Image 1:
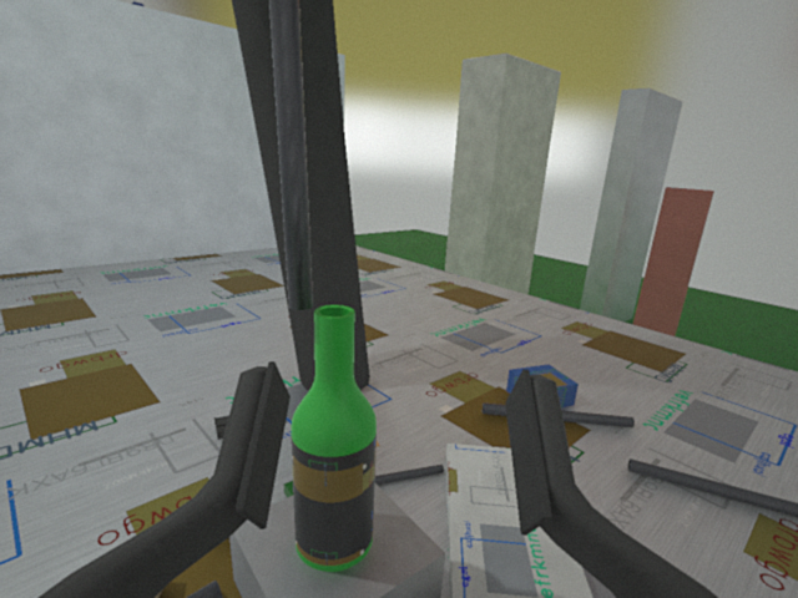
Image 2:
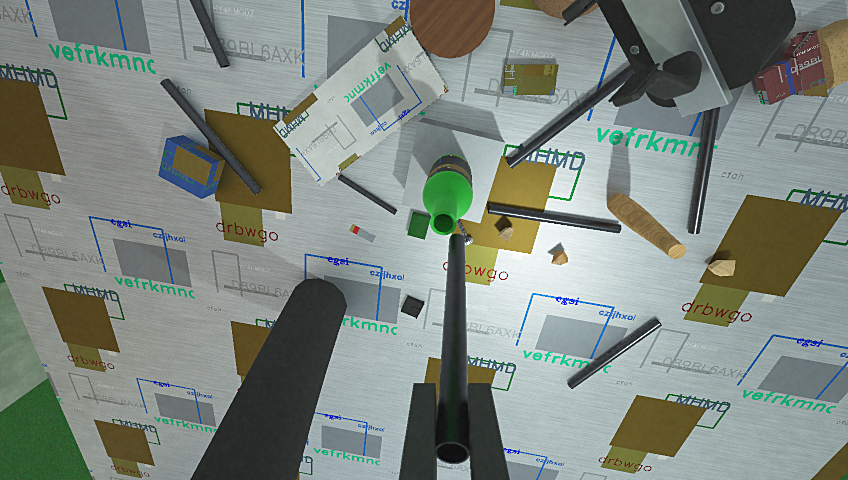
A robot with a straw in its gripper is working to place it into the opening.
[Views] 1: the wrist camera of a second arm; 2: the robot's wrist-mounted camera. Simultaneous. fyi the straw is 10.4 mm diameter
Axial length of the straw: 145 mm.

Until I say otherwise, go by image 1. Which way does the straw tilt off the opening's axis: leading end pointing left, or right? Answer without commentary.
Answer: right
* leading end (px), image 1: (301,306)
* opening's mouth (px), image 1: (334,311)
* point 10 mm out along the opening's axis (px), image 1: (334,289)
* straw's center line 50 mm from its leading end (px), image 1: (294,188)
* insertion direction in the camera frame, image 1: [-0.05, 0.94, 0.33]
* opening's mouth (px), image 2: (443,223)
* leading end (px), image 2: (456,240)
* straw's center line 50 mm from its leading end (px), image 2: (455,281)
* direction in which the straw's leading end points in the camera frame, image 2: [0.09, -0.44, 0.89]
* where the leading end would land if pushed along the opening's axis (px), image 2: (456,239)
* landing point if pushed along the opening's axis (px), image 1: (301,310)

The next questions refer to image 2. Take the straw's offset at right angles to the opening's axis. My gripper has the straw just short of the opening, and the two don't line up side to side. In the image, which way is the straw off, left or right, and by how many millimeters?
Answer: Right, 10 mm

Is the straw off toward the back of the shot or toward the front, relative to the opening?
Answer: Toward the back
